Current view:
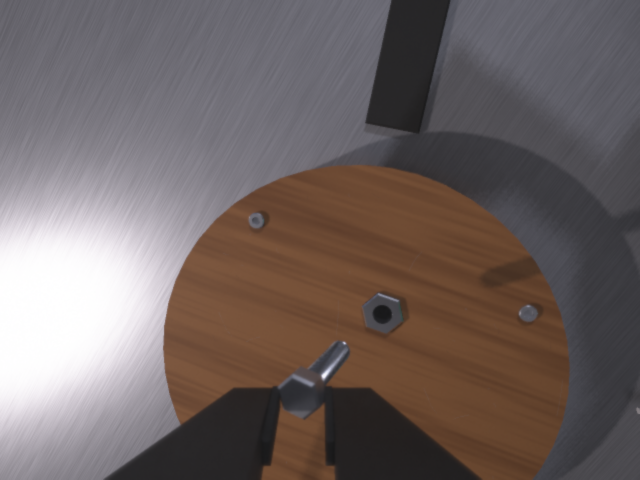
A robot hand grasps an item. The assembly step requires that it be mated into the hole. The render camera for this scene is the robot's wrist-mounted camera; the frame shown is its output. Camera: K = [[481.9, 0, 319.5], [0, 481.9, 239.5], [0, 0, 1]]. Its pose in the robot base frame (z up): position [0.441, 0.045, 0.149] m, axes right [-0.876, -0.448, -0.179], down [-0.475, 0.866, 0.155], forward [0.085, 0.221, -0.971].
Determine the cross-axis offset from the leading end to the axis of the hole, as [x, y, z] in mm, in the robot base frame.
[-6.8, -4.8, 0.0]
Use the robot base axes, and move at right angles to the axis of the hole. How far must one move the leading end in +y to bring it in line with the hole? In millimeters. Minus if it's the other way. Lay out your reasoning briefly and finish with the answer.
Move right ≈ 7.7 mm, along [-0.97, -0.23, 0.00]
Move away from the camera ≈ -3.1 mm, along [-0.23, 0.97, 0.00]
y: 7.7 × -0.23 + -3.1 × 0.97 = -4.8 mm
=> -4.8
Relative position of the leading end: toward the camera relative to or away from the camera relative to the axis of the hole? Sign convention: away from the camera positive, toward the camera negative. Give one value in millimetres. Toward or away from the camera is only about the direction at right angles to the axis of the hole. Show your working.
Leading end at [340, 350], hole at [382, 314]
Gap along the axis ≈ 25.0 mm
Pushed straight in, it lands at [352, 316]
Its miss has a component of 10.6 px away from the camera
Scale that way ≈ 3.42 px/mm
Offset = 10.6 / 3.42 = 3.1 mm
=> 3.1
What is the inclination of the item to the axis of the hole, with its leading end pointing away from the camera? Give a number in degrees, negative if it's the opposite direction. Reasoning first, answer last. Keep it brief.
Leading end at [340, 350]
20 mm back along its center line: [306, 387]
If it were straight, that would be at [326, 390]
The difference has a component of 4.3 px away from the camera
At about 4.82 px/mm, that's 4.3 / 4.82 = 0.9 mm
Its back end leans asin(0.9 / 20) = 3° that way, so its leading end points toward the camera
=> -3
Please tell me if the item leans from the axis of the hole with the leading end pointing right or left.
Right
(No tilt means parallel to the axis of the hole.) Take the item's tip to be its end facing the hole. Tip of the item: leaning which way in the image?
Right
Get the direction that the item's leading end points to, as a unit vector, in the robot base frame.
[-0.17, -0.09, -0.98]
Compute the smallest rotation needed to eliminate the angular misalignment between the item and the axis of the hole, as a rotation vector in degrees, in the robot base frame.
[5, -10, 0]
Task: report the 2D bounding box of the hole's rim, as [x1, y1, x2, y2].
[372, 304, 392, 323]
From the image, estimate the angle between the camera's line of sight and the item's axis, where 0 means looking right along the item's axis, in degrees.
29°
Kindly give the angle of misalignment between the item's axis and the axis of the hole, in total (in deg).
11°
